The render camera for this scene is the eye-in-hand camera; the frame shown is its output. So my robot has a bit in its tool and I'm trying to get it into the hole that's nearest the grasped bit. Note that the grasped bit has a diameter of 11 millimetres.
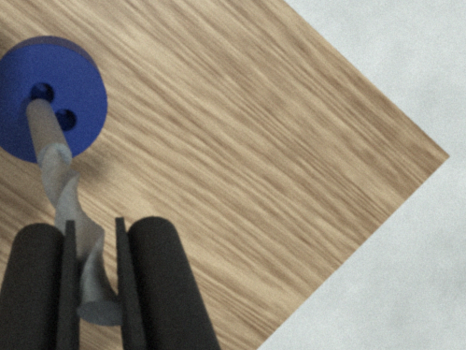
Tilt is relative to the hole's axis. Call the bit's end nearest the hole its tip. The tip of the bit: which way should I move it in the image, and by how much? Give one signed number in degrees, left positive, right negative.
-9.2°
